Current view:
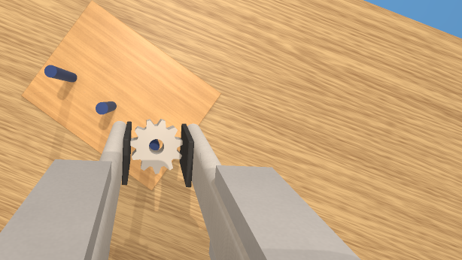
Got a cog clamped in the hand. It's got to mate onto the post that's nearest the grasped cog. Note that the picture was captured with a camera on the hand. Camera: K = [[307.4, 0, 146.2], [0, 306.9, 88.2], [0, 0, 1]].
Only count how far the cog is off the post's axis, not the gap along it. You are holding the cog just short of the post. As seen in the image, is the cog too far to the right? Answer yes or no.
Yes
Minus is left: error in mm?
1.1 mm
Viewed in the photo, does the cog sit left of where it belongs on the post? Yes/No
No
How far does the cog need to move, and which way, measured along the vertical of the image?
1.8 mm toward the bottom
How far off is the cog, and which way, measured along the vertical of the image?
1.8 mm toward the top
